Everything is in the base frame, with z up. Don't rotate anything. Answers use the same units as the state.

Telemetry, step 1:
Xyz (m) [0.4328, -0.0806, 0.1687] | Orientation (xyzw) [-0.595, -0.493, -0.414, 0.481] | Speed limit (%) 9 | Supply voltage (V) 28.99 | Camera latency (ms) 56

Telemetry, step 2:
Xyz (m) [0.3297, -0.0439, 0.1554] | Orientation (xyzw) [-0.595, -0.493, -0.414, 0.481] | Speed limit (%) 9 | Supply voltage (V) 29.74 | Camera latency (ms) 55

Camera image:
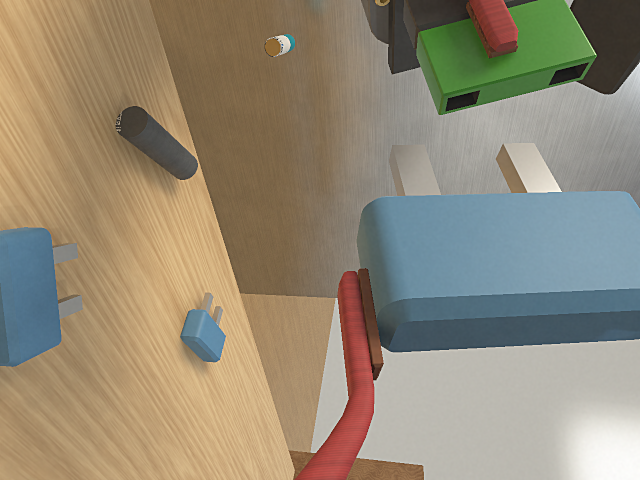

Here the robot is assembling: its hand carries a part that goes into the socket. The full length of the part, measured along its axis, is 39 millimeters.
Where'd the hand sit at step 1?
[0.4328, -0.0806, 0.1687]
